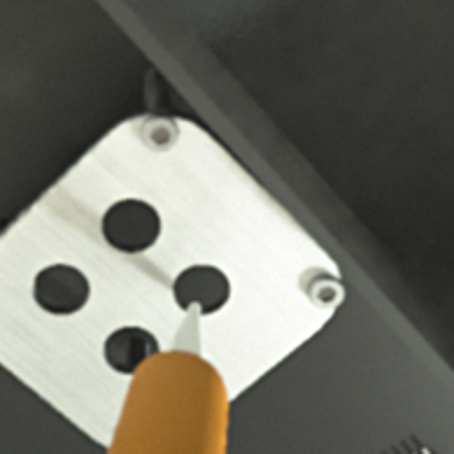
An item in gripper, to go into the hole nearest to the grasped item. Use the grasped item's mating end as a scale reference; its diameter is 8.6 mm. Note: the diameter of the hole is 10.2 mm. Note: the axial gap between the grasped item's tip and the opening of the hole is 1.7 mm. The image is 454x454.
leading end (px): [194, 307]
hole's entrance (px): [201, 290]
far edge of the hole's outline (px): [205, 315]
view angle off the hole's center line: 30°
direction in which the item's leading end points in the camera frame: [0.14, -0.18, 0.97]
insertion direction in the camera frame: [0.00, -0.33, 0.94]
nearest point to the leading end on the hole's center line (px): [202, 295]
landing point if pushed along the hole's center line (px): [194, 302]
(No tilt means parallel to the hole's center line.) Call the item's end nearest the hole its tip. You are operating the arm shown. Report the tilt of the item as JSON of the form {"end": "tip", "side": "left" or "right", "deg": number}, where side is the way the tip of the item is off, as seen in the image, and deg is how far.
{"end": "tip", "side": "right", "deg": 7}
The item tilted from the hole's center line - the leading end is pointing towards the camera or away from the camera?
away
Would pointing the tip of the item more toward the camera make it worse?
No
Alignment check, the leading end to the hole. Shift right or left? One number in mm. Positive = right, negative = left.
1.6
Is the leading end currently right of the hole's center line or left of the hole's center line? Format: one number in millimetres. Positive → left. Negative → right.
1.6
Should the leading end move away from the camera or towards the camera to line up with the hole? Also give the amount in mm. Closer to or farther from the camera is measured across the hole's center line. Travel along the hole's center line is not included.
towards, 2.1 mm
